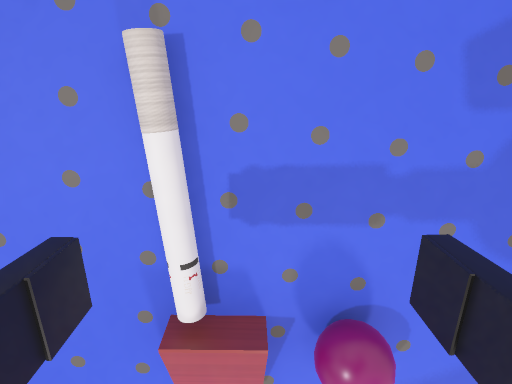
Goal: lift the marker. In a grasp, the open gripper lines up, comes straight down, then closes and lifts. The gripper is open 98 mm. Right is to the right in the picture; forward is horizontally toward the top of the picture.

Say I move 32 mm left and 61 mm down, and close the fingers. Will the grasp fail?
No.

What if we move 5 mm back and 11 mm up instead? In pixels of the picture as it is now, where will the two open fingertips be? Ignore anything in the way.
(67, 314) and (433, 310)

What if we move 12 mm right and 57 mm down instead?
(172, 205) and (377, 203)
